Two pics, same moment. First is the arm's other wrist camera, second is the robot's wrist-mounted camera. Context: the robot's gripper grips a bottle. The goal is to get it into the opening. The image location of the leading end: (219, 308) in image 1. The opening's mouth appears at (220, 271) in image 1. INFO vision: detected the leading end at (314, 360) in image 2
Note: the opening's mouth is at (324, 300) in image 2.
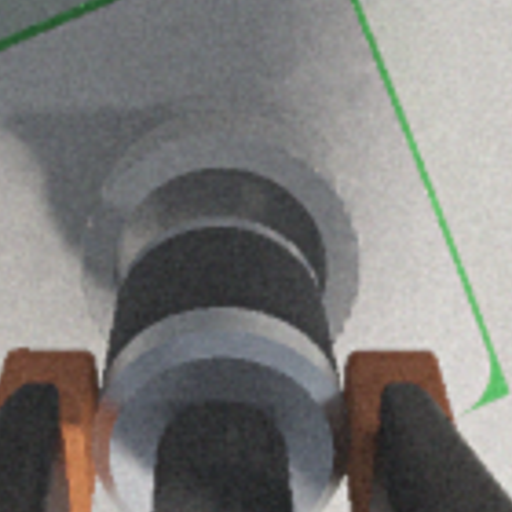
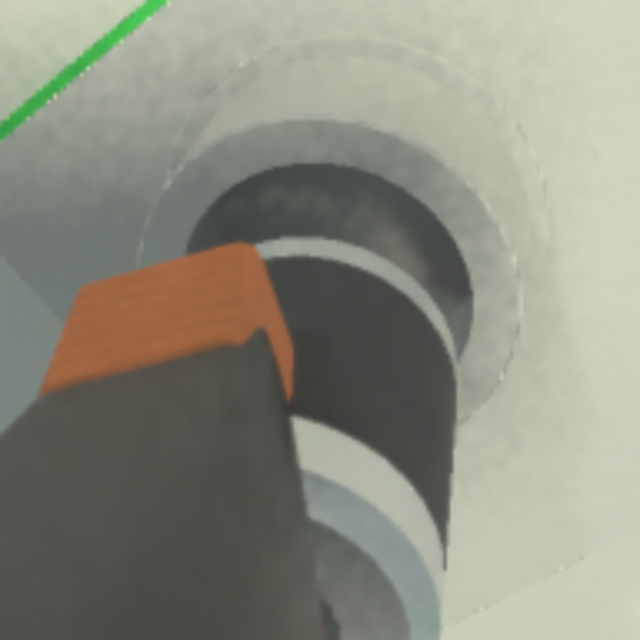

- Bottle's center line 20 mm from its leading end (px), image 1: (220, 375)
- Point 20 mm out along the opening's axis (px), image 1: (219, 319)
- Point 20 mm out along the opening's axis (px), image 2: (284, 406)
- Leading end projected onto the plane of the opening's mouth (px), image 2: (336, 298)
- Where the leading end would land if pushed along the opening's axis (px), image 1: (219, 279)

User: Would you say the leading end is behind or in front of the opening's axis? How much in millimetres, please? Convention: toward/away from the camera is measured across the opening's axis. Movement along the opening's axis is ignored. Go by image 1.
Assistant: 1.2 mm behind

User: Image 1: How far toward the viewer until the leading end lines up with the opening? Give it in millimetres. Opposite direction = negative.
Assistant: 1.2

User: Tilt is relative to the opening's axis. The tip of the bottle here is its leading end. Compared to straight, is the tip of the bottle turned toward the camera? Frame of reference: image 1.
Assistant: Yes

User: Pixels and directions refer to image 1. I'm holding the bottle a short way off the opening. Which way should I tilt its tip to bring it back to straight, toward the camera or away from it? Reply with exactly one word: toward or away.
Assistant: away

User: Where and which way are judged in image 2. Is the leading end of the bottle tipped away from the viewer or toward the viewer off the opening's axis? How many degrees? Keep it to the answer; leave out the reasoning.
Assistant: 3° away

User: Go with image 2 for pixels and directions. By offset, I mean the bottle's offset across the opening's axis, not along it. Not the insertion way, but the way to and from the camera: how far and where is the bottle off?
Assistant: 0.6 mm too close to the camera

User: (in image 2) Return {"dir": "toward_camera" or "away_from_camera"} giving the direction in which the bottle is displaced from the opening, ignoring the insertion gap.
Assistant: {"dir": "toward_camera"}
